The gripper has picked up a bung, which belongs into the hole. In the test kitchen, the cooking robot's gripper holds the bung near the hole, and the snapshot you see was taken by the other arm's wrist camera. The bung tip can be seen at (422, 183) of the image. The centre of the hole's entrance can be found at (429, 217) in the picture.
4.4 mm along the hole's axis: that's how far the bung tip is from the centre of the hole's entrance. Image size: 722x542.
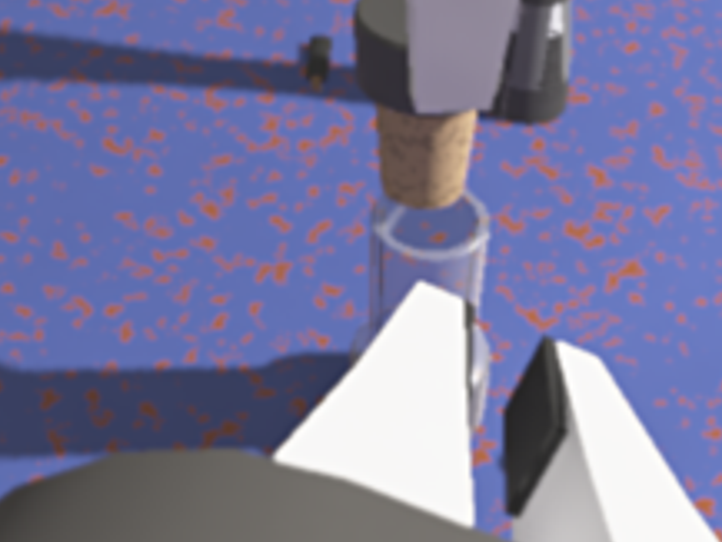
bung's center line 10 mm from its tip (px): (423, 149)
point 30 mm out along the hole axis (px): (436, 118)
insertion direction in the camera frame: [-0.09, 0.67, 0.73]
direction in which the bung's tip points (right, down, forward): [-0.08, 0.71, 0.70]
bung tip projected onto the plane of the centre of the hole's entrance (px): (421, 196)
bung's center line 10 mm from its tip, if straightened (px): (423, 151)
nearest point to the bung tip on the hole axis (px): (430, 203)
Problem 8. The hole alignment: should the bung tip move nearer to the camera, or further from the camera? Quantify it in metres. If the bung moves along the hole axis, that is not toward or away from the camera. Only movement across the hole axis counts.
0.007 m nearer
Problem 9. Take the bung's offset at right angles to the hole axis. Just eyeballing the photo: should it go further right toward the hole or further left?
It should go further right.
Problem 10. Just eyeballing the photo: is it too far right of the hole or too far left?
It's too far left.
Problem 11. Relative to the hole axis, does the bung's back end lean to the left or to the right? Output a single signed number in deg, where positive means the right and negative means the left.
-1
